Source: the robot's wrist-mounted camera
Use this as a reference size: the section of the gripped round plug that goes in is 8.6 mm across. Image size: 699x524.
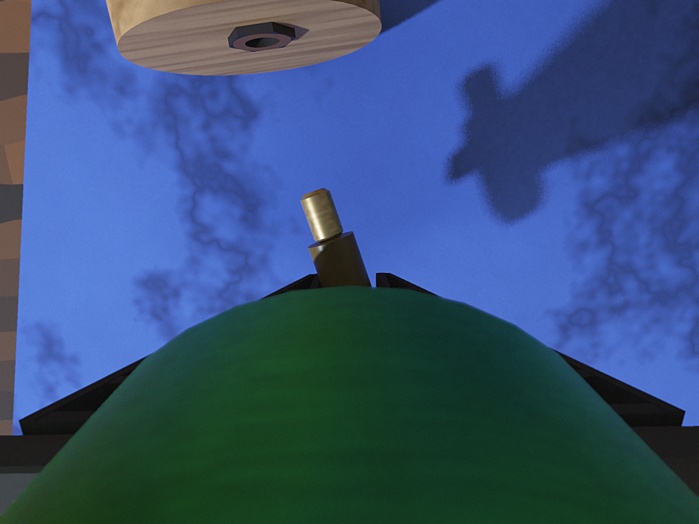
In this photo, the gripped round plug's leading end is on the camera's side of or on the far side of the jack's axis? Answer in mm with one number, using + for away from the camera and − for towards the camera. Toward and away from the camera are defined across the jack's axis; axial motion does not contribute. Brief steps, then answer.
Tip at (313, 191), jack at (262, 42)
Gap along the axis ≈ 38.7 mm
Pushed straight in, it lands at (290, 35)
Its miss has a component of 4.3 px towards the camera
Scale that way ≈ 1.15 px/mm
Offset = 4.3 / 1.15 = 3.7 mm
Answer: -3.7
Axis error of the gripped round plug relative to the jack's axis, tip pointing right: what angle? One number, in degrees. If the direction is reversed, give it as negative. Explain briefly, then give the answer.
Tip at (313, 191)
20 mm back along its center line: (337, 259)
If it were straight, that would be at (323, 261)
The difference has a component of 13.4 px right
At about 3.53 px/mm, that's 13.4 / 3.53 = 3.8 mm
Its tail end leans asin(3.8 / 20) = 11° that way, so its tip points left
Answer: -11
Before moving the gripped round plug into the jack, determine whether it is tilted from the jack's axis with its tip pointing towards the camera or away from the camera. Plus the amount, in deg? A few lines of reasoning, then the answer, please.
If it were straight, the gripped round plug would be seen about 94° from end-on
It's seen about 89° from end-on
Its tail end leans 94 - 89 = 5° towards the camera, so its tip points away from the camera
Answer: away, 5°
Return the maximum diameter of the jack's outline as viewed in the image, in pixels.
35 px
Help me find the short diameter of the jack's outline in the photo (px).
10 px
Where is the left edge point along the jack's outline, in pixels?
(245, 44)
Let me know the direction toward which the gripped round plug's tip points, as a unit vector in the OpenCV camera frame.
[-0.32, -0.93, -0.18]
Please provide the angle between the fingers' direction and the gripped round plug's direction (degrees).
84°
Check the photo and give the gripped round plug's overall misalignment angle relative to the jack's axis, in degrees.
12°
